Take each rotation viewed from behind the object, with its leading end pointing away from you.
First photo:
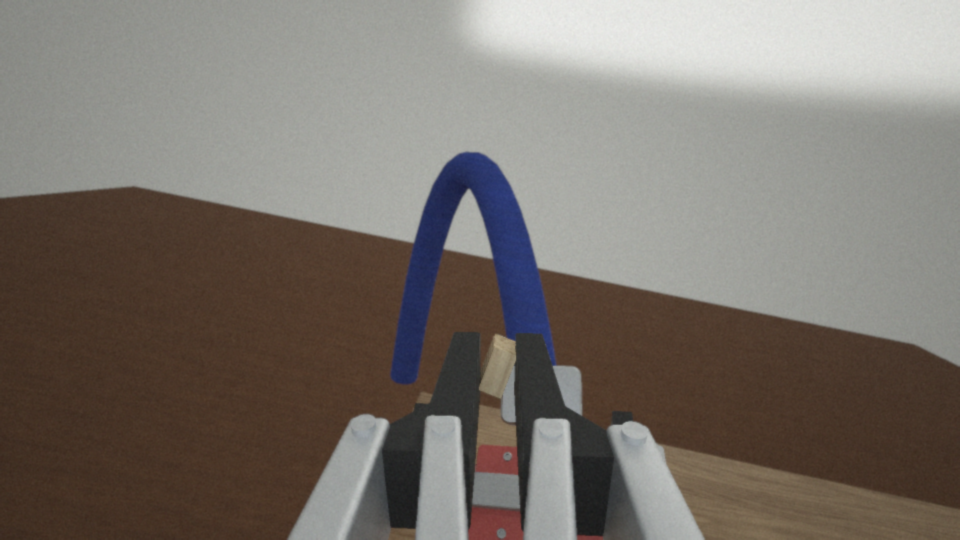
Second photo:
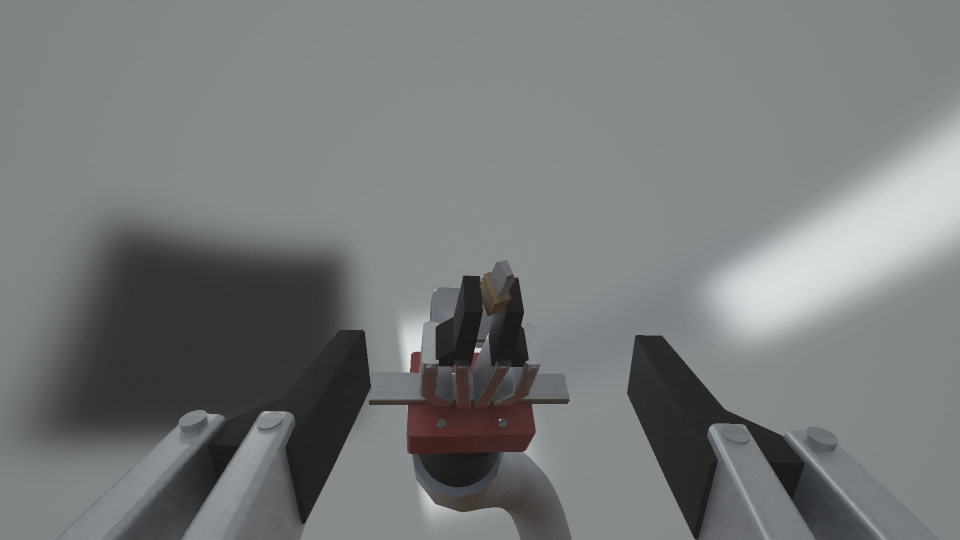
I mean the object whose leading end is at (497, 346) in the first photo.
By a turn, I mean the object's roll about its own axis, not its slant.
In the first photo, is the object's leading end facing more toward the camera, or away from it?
away

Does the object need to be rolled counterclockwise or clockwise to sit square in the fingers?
counterclockwise

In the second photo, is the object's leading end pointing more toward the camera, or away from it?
toward

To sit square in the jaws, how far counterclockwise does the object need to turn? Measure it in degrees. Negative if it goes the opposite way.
20.1
